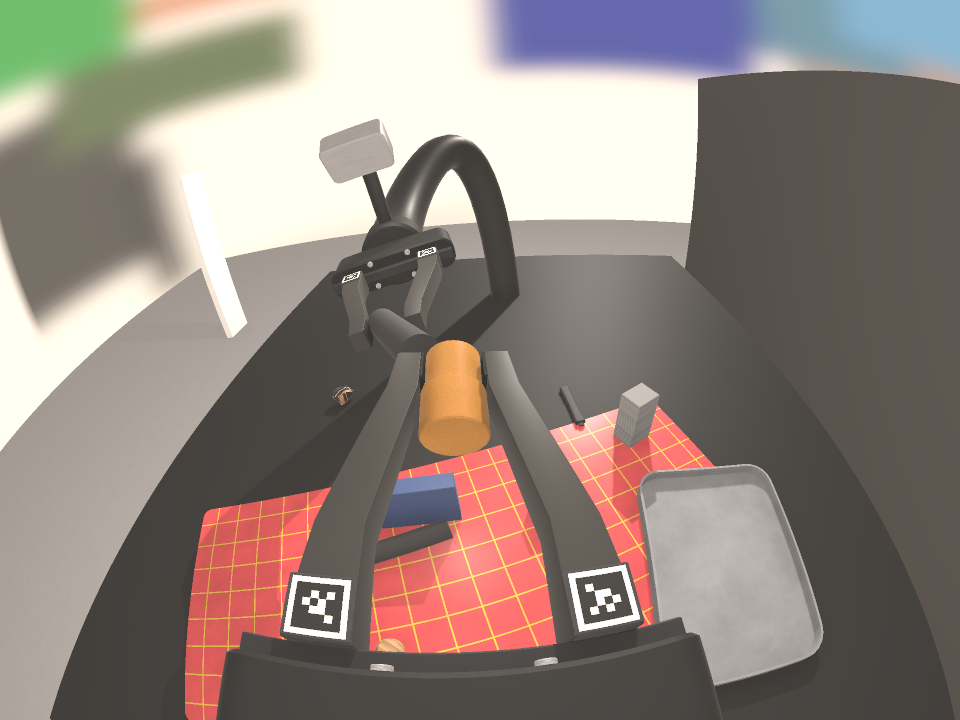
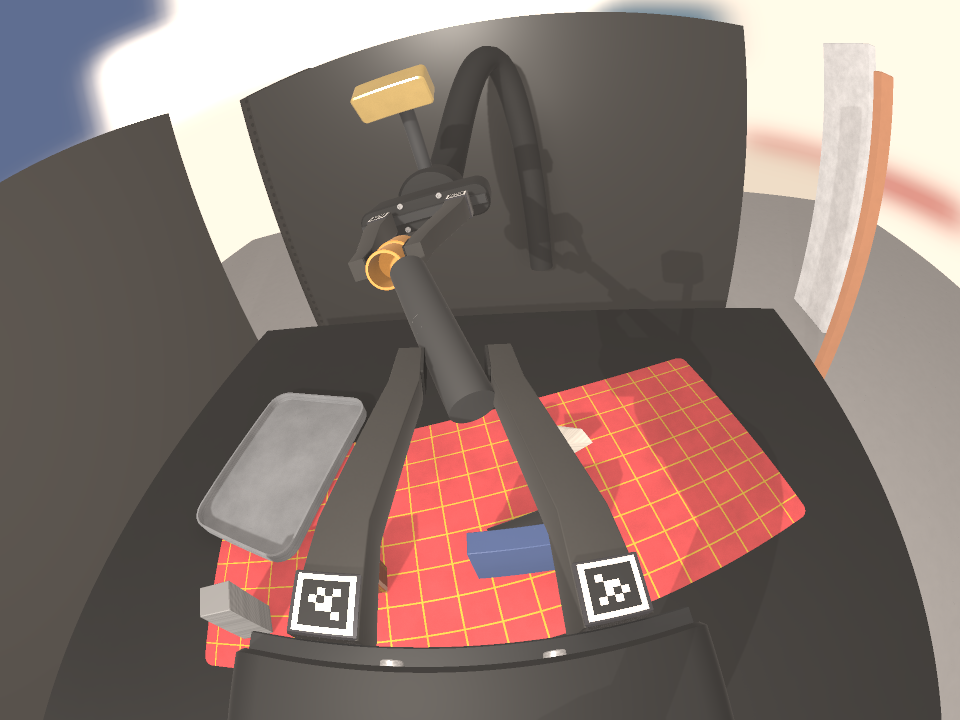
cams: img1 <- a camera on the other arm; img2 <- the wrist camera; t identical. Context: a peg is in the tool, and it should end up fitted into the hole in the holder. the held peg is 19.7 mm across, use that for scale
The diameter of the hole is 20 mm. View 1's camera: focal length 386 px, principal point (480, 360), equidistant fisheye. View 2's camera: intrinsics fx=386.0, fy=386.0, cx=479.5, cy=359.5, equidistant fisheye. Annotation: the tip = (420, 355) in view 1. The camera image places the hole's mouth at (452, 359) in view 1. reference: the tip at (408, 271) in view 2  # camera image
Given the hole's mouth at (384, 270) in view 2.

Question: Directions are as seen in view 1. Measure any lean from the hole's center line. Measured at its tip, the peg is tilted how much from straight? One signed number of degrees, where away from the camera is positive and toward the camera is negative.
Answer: -30.4°

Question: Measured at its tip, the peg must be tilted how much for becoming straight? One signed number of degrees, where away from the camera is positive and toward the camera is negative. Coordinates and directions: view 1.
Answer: +30.4°

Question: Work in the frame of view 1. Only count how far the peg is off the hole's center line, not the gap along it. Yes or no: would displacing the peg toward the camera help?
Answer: Yes

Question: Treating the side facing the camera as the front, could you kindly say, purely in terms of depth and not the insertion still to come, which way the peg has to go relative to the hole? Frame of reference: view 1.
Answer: Toward the front

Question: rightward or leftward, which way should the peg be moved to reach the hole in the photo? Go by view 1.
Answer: rightward

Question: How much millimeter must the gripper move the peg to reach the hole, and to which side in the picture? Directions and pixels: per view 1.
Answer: 14.4 mm to the right

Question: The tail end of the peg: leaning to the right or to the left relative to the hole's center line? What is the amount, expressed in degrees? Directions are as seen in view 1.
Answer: 19.1° left
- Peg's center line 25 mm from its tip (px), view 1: (406, 343)
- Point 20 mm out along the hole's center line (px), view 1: (452, 329)
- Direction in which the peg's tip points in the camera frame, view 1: [0.42, 0.25, -0.87]
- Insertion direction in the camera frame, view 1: [0.06, 0.71, -0.70]
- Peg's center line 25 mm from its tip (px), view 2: (421, 299)
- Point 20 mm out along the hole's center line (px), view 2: (372, 280)
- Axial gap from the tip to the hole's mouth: 5.8 mm
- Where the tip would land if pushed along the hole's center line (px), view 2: (410, 268)
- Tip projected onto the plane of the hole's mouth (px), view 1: (419, 364)
